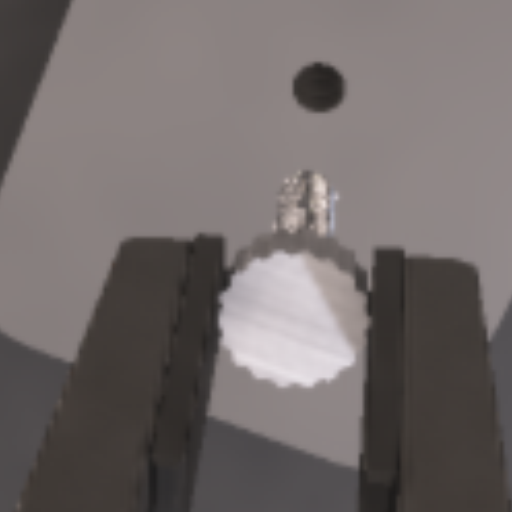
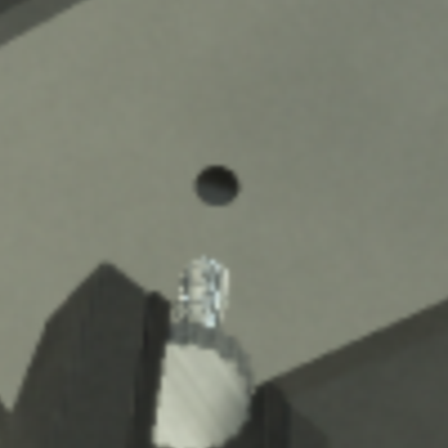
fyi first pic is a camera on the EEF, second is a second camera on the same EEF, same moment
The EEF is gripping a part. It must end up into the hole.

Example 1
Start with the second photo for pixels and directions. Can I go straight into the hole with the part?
Yes. It's lined up and straight, so push it straight in.
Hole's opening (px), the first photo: [319, 88]
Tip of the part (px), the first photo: [307, 195]
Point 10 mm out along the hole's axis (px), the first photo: [312, 142]
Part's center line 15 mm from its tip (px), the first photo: [296, 294]
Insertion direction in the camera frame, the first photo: [0.11, -0.37, 0.92]
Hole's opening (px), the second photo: [216, 186]
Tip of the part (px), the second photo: [206, 277]
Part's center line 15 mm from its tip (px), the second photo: [190, 373]
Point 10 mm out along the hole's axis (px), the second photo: [211, 233]
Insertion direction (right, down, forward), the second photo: [0.12, -0.39, 0.91]
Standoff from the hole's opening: 18.5 mm
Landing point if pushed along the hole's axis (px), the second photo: [217, 185]
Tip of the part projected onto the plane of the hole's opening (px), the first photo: [319, 88]
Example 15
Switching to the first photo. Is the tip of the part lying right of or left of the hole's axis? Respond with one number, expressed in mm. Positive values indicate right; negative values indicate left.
+0.1
